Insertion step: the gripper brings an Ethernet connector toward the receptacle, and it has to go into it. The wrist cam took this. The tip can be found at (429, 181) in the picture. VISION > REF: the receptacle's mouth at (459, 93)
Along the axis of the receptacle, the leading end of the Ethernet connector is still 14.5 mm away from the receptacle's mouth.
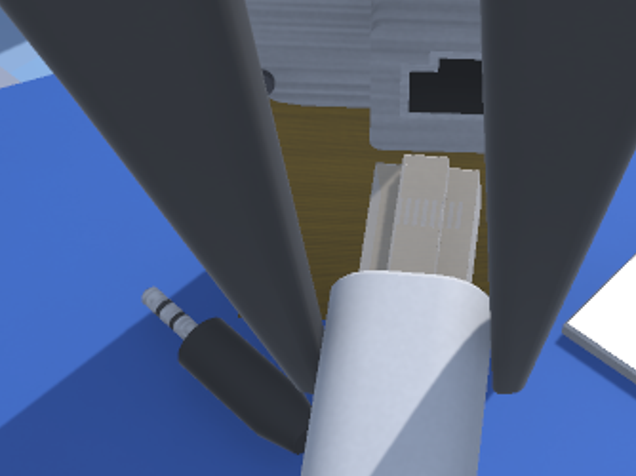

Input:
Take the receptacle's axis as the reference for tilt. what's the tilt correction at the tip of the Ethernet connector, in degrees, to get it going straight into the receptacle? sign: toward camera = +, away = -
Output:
-10°

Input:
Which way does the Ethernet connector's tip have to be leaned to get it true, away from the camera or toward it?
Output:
Away

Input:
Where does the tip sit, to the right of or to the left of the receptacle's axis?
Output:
Left

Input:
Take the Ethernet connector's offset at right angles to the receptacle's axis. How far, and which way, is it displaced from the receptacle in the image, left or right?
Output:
3.6 mm left

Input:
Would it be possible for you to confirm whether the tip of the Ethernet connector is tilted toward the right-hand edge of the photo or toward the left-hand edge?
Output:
It is tilted toward the right-hand edge.

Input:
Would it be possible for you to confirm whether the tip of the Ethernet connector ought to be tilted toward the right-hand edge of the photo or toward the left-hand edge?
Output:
It ought to be tilted toward the left-hand edge.

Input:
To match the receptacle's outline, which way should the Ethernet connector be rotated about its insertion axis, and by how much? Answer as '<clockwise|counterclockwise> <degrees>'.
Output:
clockwise 5

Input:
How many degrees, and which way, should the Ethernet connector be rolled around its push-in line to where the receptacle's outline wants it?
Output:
5° clockwise.
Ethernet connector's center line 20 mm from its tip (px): (407, 339)
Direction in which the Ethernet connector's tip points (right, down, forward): [0.09, -0.90, 0.42]
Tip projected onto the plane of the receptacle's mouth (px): (429, 89)
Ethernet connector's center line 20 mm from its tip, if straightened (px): (430, 324)
